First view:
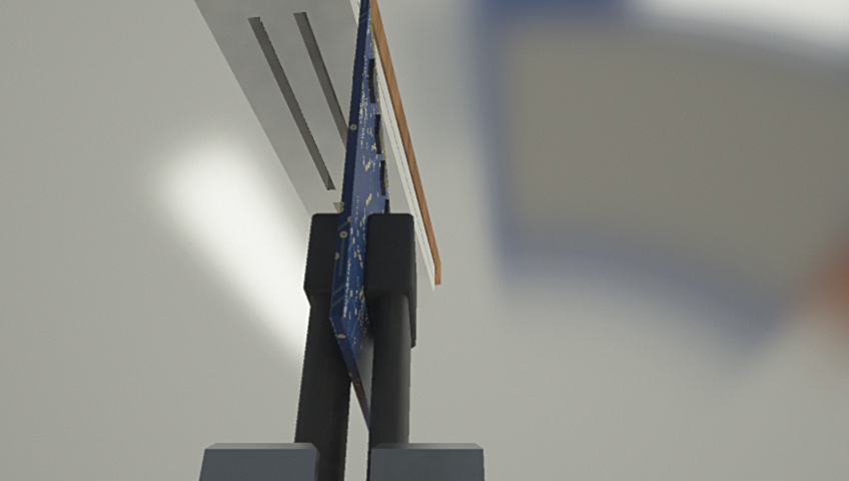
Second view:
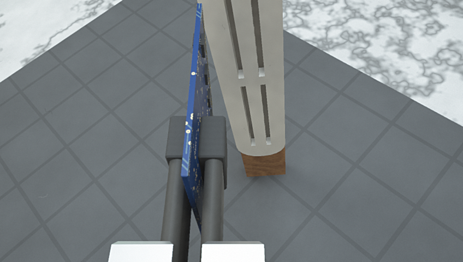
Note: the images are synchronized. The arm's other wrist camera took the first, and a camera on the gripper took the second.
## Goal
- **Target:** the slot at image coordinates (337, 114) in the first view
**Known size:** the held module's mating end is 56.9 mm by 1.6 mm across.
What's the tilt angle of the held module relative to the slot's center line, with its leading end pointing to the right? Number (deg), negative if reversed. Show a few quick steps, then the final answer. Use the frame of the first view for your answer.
Leading end at (377, 110)
50 mm back along its center line: (363, 322)
If it were straight, that would be at (360, 322)
The difference has a component of 3.5 px to the right
At about 5.77 px/mm, that's 3.5 / 5.77 = 0.6 mm
Its rear end leans asin(0.6 / 50) = 1° that way, so its leading end points to the left
So: -1

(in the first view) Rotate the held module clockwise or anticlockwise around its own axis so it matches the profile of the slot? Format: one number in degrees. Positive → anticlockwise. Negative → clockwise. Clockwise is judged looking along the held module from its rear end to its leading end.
+8

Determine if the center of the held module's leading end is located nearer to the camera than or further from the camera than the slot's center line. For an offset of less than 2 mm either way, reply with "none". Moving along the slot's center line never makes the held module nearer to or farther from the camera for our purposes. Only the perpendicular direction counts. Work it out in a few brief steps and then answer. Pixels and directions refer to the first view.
The first view: leading end at (377, 110), slot at (337, 114)
The second view: leading end at (206, 63), slot at (232, 29)
Let g be the gap along the axis, d the offset away from the first view's camera, and s the offset to the right in the first view
s ≈ 8.8 mm
In the first view it looks -2.2 mm out along the axis: 0.74 g + 0.68 d - 0.03 s = -2.2
In the second view it looks 12.9 mm out along the axis: 0.66 g - 0.74 d - 0.13 s = 12.9
Solving: g = 8.1 mm, d = -11.7 mm
So: nearer

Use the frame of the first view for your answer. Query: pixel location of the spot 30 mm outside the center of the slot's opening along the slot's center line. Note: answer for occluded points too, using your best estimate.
(324, 219)

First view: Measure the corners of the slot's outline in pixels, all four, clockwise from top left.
(292, 13), (305, 11), (369, 187), (360, 187)

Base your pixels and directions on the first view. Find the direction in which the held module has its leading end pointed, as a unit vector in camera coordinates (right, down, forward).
[0.00, -0.85, 0.53]

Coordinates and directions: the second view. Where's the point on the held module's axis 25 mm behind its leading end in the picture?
(202, 114)

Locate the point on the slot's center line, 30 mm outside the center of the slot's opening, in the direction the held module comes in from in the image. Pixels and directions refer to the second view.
(233, 90)

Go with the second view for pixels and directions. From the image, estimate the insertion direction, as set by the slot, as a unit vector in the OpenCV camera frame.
[-0.01, -0.85, 0.53]

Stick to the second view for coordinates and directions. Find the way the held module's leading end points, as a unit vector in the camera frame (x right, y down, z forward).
[0.00, -0.85, 0.53]

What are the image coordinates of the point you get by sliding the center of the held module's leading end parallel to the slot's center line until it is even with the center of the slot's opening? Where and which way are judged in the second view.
(206, 48)

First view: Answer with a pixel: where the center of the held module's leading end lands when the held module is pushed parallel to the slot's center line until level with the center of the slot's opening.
(379, 83)

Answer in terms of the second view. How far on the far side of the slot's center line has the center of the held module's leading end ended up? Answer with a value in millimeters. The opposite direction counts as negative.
+10.6

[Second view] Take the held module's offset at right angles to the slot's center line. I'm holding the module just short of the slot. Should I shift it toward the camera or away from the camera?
I should shift it toward the camera.
